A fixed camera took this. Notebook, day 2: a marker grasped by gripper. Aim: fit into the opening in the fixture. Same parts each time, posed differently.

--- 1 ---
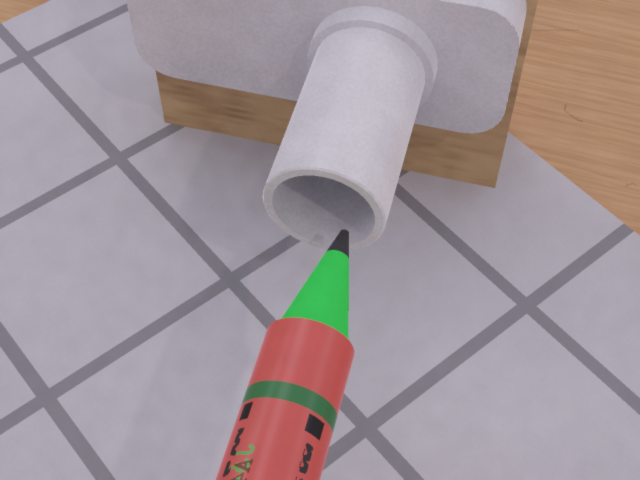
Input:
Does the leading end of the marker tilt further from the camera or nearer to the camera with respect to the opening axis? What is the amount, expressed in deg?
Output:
0 deg
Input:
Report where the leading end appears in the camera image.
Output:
[344, 231]

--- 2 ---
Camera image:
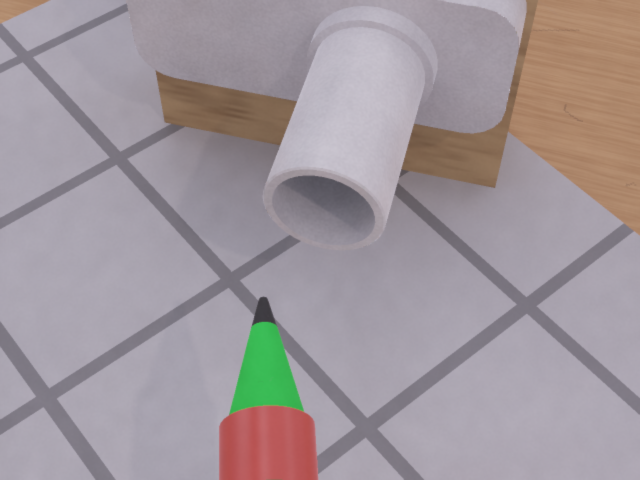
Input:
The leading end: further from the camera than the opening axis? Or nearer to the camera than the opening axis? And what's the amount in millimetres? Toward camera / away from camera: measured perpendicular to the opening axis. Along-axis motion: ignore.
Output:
further, 2.4 mm
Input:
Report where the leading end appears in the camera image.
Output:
[263, 299]

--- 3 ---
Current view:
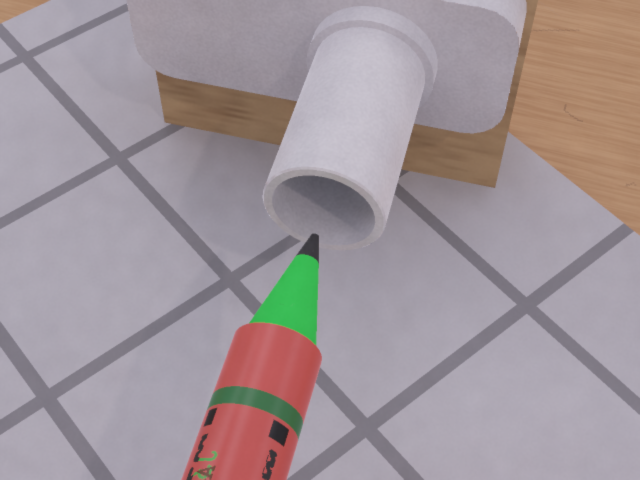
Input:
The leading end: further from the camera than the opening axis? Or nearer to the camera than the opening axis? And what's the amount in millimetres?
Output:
0.0 mm
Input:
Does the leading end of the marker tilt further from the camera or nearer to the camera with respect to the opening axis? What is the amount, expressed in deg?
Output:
0 deg
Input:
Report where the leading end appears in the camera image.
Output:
[315, 236]

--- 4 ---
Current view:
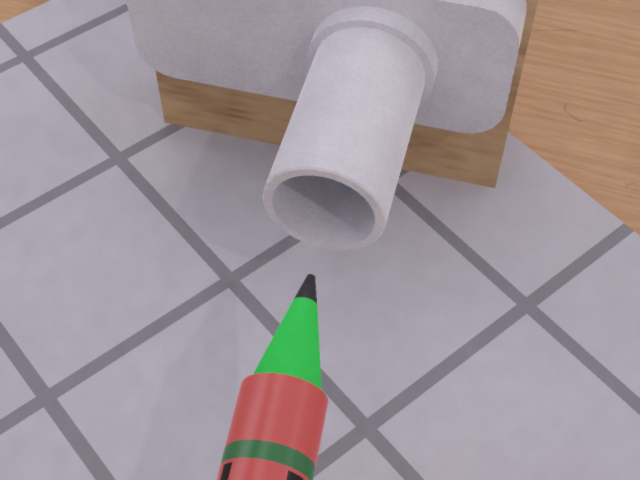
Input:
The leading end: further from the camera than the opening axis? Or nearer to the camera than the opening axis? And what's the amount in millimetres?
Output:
further, 7.8 mm
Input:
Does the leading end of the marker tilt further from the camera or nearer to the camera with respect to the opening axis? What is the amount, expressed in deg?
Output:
nearer, 1 deg
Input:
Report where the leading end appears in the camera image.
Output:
[311, 276]

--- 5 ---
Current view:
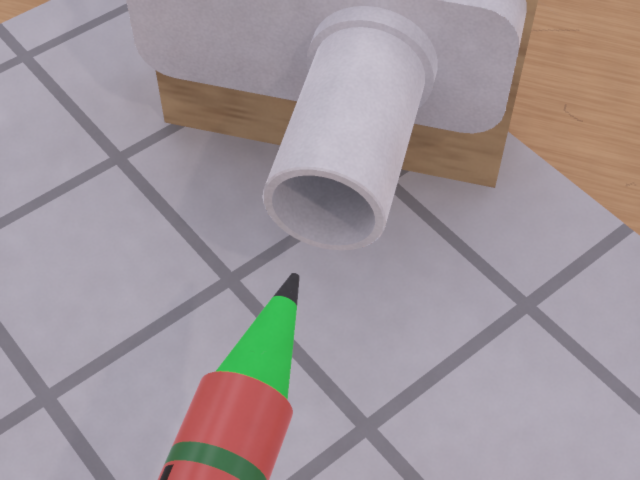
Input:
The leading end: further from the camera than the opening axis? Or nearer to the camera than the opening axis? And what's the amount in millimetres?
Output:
nearer, 5.9 mm
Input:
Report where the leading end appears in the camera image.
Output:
[295, 275]

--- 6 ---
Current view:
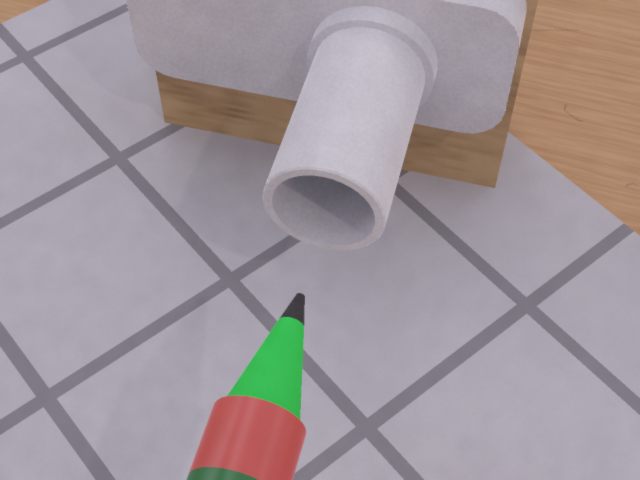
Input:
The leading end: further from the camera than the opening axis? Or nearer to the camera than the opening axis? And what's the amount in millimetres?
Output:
nearer, 2.1 mm
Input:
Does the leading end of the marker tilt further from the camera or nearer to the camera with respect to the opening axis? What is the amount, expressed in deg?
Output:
0 deg
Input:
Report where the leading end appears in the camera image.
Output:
[300, 295]

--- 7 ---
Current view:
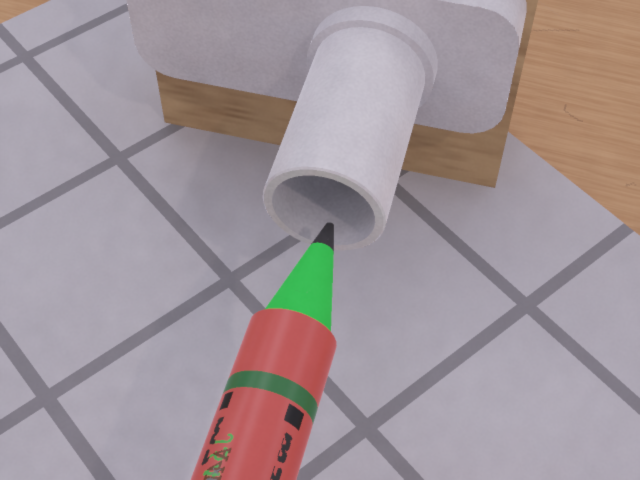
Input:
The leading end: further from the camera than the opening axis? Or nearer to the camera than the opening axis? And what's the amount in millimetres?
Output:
nearer, 0.4 mm
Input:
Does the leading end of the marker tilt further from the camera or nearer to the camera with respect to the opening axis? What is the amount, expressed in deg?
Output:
0 deg
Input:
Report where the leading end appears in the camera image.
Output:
[330, 224]

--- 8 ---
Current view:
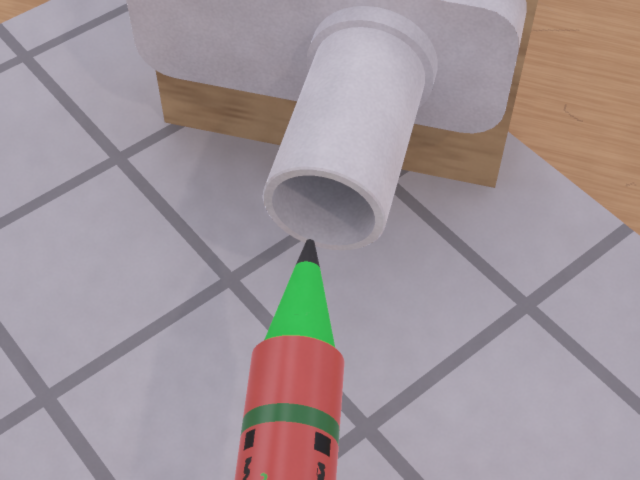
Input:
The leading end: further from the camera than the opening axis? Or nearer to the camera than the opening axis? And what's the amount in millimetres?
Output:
nearer, 1.4 mm
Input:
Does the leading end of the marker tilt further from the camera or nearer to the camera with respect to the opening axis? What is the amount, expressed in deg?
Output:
further, 2 deg
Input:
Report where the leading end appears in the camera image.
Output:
[310, 241]
